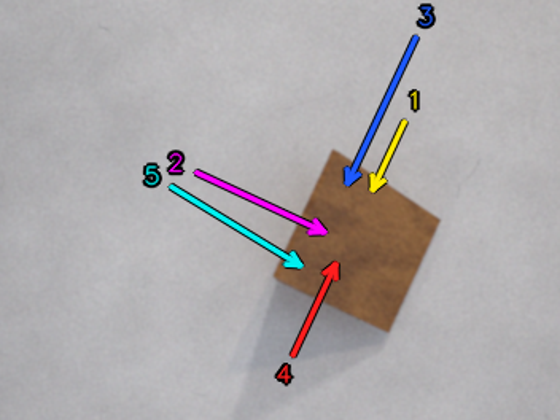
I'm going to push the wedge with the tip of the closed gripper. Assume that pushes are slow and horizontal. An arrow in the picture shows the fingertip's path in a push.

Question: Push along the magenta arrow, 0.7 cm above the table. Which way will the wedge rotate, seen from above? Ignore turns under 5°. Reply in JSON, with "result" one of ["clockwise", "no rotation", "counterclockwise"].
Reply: {"result": "no rotation"}
